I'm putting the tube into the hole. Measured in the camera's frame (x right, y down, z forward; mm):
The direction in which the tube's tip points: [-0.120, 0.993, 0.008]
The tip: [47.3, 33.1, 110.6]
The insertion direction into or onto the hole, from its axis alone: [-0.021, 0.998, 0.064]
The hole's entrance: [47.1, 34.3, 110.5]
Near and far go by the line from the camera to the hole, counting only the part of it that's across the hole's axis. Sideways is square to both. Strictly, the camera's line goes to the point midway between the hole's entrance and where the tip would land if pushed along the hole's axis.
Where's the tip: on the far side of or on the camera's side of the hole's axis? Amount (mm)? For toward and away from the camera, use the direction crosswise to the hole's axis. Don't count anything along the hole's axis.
0.2 mm to the far side
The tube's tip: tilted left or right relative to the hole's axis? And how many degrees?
3.9° left
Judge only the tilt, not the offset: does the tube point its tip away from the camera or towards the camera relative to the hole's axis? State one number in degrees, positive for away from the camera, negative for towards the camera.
-5.2
